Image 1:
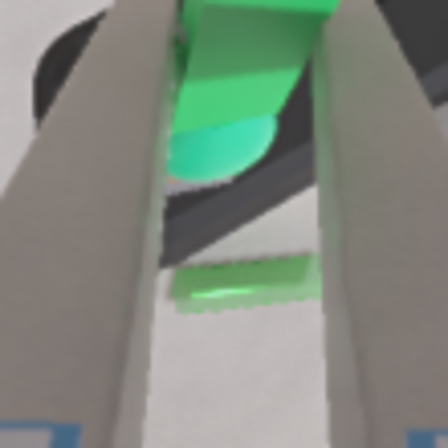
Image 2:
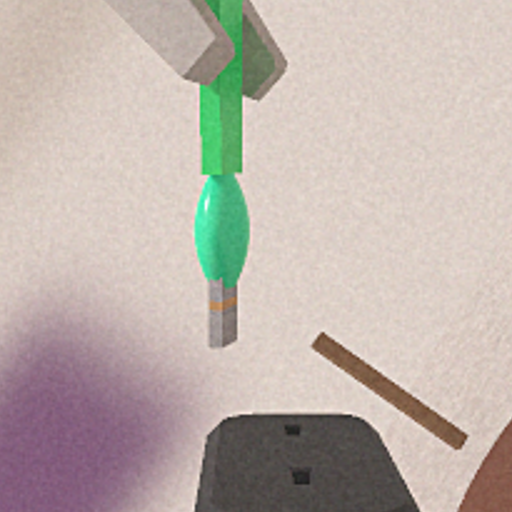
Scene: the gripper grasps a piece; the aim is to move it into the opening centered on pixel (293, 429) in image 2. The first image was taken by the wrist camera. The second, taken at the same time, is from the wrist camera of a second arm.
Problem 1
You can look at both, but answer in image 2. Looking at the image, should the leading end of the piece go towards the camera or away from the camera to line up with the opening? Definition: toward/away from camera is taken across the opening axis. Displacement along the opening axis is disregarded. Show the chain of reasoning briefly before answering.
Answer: Image 2: leading end at [223, 344], opening at [293, 429]
Image 1: leading end at [193, 179], opening at [179, 99]
Let g be the gap along the axis, d the offset away from image 2's camera, and s the offset to the right in image 2
s ≈ -9.6 mm
In image 2 it looks 11.8 mm out along the axis: 0.98 g + 0.22 d + 0.01 s = 11.8
In image 1 it looks 2.7 mm across the axis (right is positive): -0.78 d - 0.63 s = 2.7
Solving: g = 11.2 mm, d = 4.3 mm
=> towards
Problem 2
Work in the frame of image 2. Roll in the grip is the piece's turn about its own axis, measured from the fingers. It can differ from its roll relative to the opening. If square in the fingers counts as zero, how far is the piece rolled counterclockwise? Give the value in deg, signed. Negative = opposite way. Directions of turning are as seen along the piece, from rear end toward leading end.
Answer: 14
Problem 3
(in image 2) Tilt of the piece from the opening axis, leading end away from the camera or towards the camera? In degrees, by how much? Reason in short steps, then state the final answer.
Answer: If it were straight, the piece would be seen about 82° from end-on
It's seen about 79° from end-on
Its rear end leans 82 - 79 = 3° towards the camera, so its leading end points away from the camera
=> 3° away
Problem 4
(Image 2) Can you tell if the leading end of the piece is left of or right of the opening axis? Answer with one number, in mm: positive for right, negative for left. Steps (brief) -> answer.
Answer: Leading end at [223, 344], opening at [293, 429]
Gap along the axis ≈ 11.2 mm
Pushed straight in, it lands at [224, 423]
Its miss has a component of 69.7 px left
Scale that way ≈ 7.26 px/mm
Offset = 69.7 / 7.26 = 9.6 mm
=> -9.6
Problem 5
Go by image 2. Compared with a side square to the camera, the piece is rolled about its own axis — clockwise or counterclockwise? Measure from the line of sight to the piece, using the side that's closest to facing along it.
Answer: clockwise
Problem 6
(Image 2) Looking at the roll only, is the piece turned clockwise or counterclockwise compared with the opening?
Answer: clockwise
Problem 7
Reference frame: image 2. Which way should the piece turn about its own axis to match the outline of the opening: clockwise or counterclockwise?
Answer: counterclockwise
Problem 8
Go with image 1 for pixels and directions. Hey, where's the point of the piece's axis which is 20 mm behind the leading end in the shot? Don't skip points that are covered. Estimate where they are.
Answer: [216, 119]
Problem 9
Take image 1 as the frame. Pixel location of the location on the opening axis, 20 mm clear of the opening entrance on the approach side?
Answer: [190, 40]
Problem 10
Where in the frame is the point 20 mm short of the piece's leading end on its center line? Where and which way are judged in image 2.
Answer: [222, 197]
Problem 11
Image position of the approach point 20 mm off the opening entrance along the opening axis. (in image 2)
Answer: [293, 283]
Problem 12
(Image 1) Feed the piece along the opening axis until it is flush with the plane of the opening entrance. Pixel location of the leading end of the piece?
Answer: [186, 205]
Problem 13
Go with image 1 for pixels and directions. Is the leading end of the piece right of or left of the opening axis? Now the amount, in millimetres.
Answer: 1.1 mm right
